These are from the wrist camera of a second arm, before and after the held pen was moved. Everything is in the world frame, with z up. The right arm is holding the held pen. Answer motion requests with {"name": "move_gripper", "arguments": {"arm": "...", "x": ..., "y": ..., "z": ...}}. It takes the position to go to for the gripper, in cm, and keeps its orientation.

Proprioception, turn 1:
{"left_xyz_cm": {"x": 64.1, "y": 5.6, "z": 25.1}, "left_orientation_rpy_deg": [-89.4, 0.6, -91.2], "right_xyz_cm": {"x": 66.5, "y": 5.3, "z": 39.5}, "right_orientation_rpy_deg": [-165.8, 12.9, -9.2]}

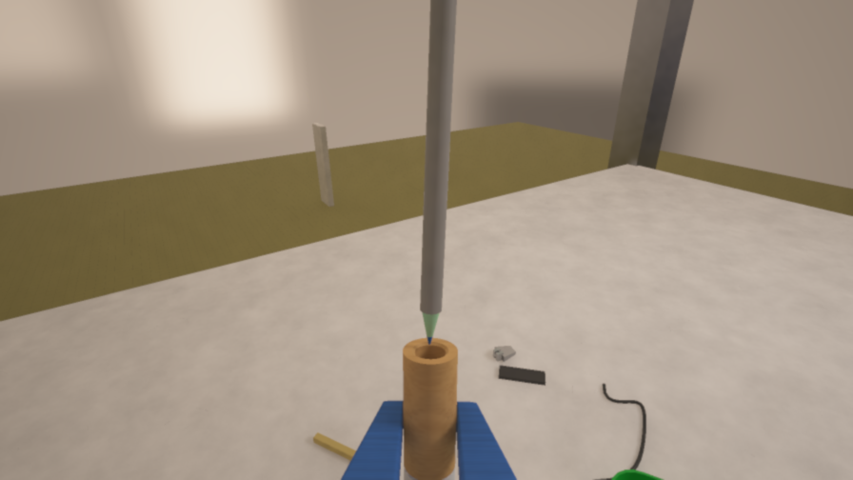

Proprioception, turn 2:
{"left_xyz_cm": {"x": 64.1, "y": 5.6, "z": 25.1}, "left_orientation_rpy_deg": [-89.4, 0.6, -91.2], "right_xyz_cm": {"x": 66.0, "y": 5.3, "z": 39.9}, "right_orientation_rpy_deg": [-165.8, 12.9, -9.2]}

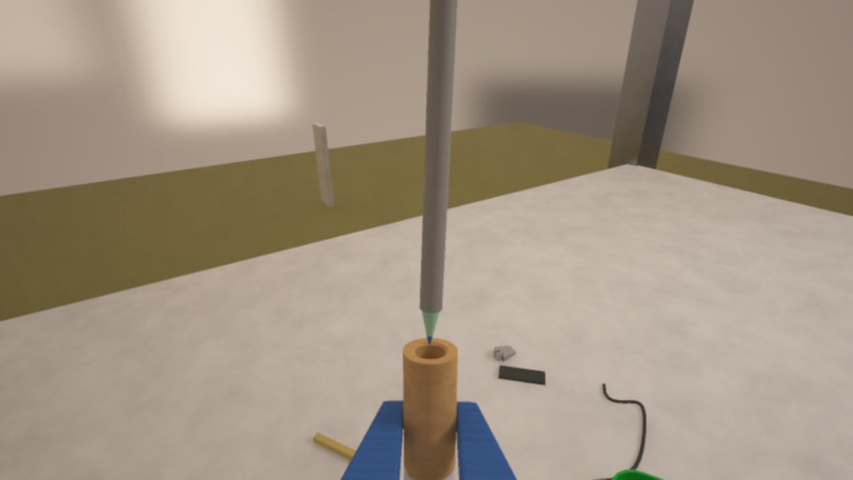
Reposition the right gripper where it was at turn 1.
{"name": "move_gripper", "arguments": {"arm": "right", "x": 66.5, "y": 5.3, "z": 39.5}}

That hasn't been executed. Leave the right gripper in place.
{"name": "move_gripper", "arguments": {"arm": "right", "x": 66.0, "y": 5.3, "z": 39.9}}
